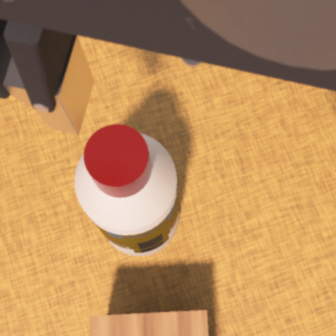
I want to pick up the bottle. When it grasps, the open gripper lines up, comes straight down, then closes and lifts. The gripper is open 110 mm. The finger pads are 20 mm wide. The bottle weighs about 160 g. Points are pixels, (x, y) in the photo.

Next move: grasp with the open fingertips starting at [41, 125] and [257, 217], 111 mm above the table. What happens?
It's held firmly, and lifts cleanly.
